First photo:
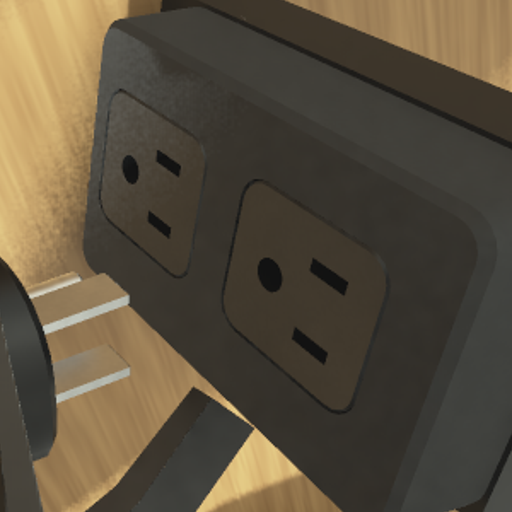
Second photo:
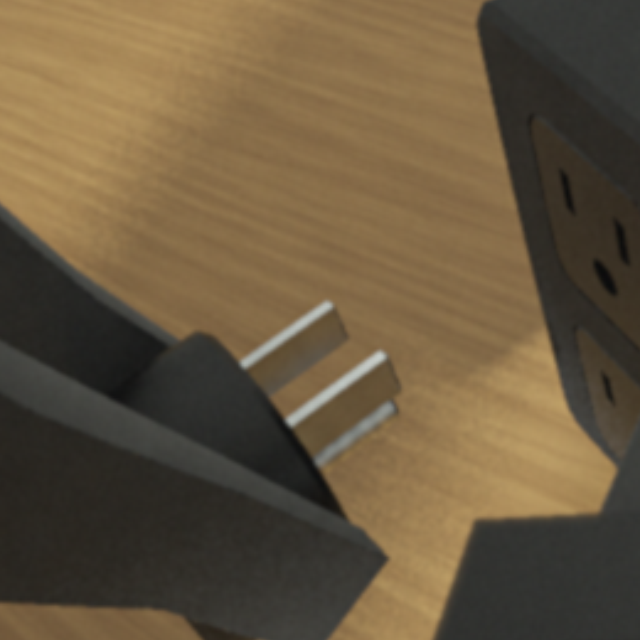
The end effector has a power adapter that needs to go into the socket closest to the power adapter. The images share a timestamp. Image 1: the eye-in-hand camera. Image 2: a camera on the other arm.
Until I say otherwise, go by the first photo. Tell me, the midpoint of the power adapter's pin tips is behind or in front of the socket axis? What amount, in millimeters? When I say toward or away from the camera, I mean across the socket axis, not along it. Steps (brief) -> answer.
The first photo: tip at [100, 305], socket at [295, 294]
The second photo: tip at [377, 371], socket at [599, 245]
Let g be the gap along the axis, d the offset away from the first photo's camera, and s the offset downward in the first photo
s ≈ -5.6 mm
In the first photo it looks 25.4 mm out along the axis: 0.78 g + 0.62 d + 0.01 s = 25.4
In the second photo it looks -0.3 mm across the axis (down is positive): 1.0 d + 0.09 s = -0.3
Solving: g = 32.5 mm, d = 0.2 mm
Final answer: Behind, 0.2 mm
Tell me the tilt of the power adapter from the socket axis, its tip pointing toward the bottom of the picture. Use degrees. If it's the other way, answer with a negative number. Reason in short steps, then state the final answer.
Tip at [100, 305]
10 mm back along its center line: [39, 327]
If it were straight, that would be at [39, 320]
The difference has a component of 6.5 px toward the bottom of the picture
At about 7.0 px/mm, that's 6.5 / 7.0 = 0.9 mm
Its back end leans asin(0.9 / 10) = 5° that way, so its tip points toward the top of the picture
Final answer: -5
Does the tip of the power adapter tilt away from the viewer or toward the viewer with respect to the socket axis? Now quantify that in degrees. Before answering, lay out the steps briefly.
Tip at [100, 305]
10 mm back along its center line: [39, 327]
If it were straight, that would be at [39, 320]
The difference has a component of 2.4 px away from the viewer
At about 2.9 px/mm, that's 2.4 / 2.9 = 0.8 mm
Its back end leans asin(0.8 / 10) = 5° that way, so its tip points toward the viewer
Final answer: Toward, 5°
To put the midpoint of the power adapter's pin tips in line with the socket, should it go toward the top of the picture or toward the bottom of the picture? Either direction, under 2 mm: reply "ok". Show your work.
Tip at [100, 305], socket at [295, 294]
Gap along the axis ≈ 32.3 mm
Pushed straight in, it lands at [283, 259]
Its miss has a component of 36.7 px toward the top of the picture
Scale that way ≈ 6.52 px/mm
Offset = 36.7 / 6.52 = 5.6 mm
Final answer: Down
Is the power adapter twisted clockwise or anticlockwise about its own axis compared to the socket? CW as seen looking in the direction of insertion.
Anticlockwise
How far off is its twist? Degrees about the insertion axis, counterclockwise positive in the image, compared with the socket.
+2
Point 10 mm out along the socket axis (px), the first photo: [240, 308]
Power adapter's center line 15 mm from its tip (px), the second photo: [283, 440]
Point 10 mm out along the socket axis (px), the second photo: [534, 282]
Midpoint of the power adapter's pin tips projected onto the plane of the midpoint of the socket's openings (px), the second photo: [586, 250]
